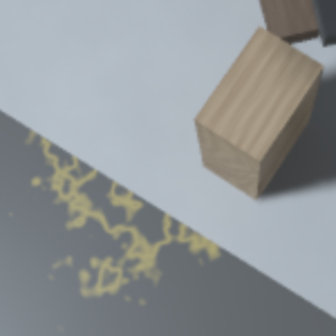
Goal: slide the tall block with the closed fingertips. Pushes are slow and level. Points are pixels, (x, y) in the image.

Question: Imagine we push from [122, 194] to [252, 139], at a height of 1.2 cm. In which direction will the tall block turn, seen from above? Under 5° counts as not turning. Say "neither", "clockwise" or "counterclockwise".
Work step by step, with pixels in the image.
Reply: In the image, it goes mostly right.
The center of mass is at [257, 121]. Projected to the push's height, it's at [256, 139].
The push's line passes through the center of mass.
Pushing right, through the center of mass, slides it with almost no turn.
Answer: neither
